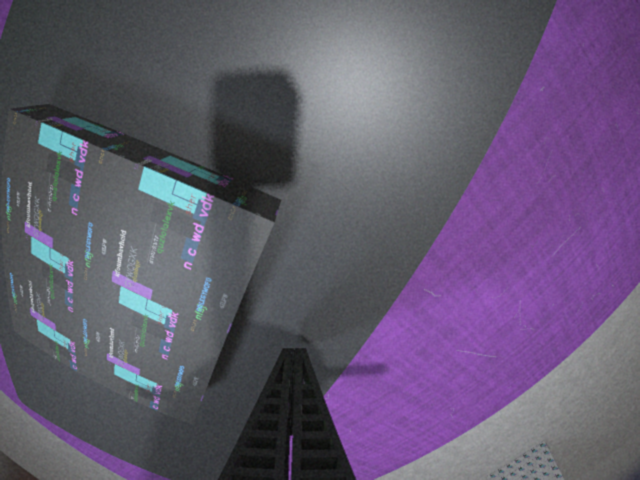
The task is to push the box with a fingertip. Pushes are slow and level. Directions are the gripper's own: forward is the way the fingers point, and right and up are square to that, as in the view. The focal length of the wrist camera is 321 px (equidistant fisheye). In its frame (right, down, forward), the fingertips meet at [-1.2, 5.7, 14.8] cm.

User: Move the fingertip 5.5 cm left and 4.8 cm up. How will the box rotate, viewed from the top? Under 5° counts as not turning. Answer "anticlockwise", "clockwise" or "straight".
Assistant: anticlockwise
